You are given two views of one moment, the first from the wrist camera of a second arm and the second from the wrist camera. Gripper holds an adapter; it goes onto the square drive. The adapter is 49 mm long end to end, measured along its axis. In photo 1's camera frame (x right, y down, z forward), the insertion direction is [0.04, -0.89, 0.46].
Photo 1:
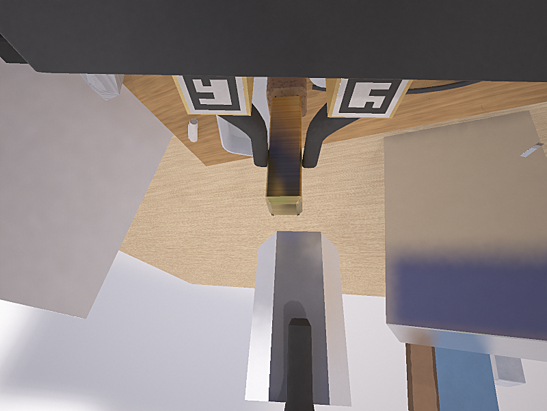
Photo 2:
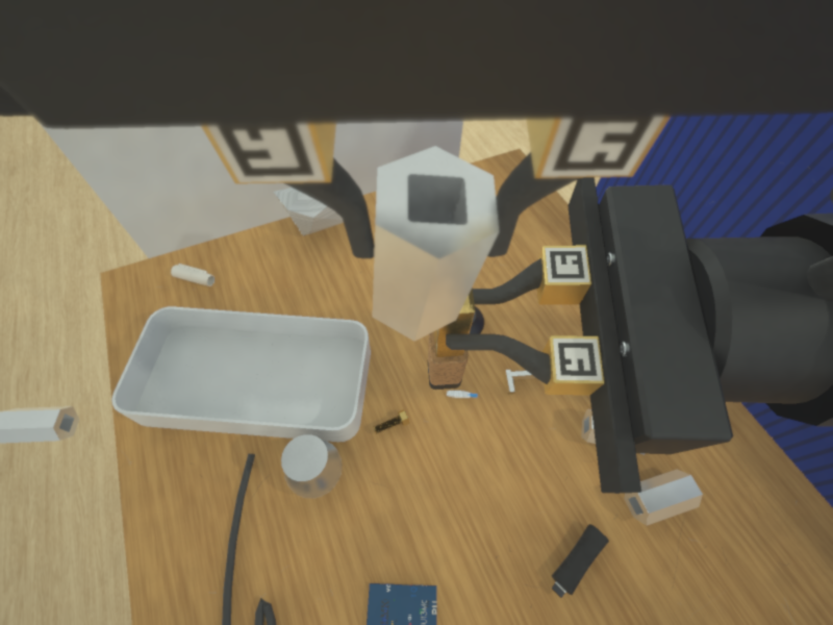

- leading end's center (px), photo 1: (297, 247)
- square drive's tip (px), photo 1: (284, 209)
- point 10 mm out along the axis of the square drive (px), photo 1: (283, 236)
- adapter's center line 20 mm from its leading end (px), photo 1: (297, 300)
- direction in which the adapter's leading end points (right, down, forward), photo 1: [0.05, -0.82, 0.57]
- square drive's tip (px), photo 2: (455, 294)
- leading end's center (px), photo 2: (414, 297)
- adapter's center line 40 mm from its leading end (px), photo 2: (431, 224)
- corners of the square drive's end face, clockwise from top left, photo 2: (439, 282), (468, 280), (472, 307), (441, 309)
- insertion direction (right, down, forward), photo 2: [0.02, 0.40, 0.92]
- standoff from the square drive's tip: 9.2 mm
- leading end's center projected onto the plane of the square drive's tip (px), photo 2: (414, 308)
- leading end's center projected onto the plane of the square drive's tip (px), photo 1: (297, 225)
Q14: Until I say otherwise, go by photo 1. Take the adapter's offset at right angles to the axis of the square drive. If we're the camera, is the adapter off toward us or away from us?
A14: away from us
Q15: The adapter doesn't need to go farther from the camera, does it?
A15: No, it doesn't.
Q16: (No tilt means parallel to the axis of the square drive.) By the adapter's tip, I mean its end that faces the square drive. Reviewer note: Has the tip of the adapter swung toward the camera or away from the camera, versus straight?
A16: The tip has swung 7° away from the camera.
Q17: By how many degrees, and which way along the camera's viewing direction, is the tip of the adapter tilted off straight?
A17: 7° away from the camera
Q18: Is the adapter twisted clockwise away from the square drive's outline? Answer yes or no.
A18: Yes
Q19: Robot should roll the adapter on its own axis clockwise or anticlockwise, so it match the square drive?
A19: anticlockwise
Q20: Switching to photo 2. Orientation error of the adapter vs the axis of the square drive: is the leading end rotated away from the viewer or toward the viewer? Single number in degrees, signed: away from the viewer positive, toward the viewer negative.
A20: -1
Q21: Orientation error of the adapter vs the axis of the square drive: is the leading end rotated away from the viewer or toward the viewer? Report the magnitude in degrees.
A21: toward, 1 degree
